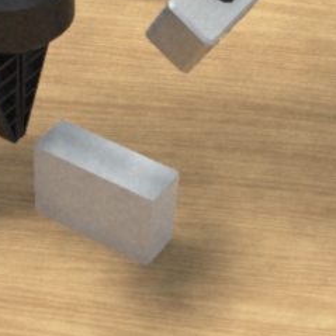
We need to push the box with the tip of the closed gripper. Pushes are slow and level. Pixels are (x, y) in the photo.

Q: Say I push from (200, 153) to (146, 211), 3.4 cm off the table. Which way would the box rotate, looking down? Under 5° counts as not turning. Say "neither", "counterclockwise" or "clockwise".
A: clockwise
